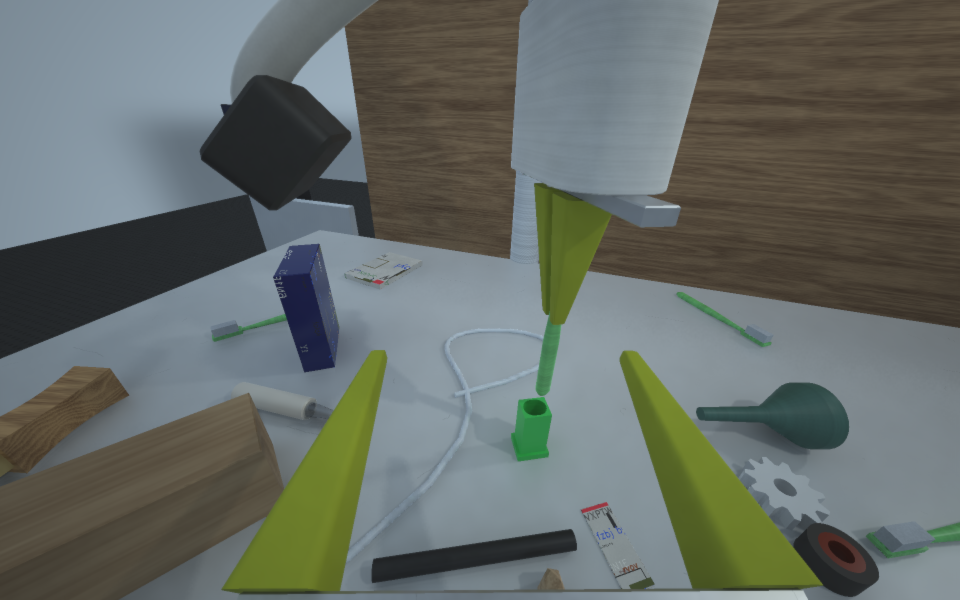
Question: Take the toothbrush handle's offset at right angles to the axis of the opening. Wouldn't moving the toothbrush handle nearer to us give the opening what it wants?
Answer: Yes
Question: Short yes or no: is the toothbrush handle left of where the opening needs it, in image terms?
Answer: No
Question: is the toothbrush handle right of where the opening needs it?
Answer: yes
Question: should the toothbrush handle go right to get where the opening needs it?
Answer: no
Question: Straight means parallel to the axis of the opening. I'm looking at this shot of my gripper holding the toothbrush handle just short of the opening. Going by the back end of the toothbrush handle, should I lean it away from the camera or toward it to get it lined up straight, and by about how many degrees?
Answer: Away from the camera, 3°
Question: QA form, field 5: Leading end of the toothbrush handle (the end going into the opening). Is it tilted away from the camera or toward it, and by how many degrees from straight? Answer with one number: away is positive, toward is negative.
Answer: 3°
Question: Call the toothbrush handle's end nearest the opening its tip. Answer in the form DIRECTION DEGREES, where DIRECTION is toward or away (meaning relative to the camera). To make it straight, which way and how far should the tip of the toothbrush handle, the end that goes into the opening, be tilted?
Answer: toward 3
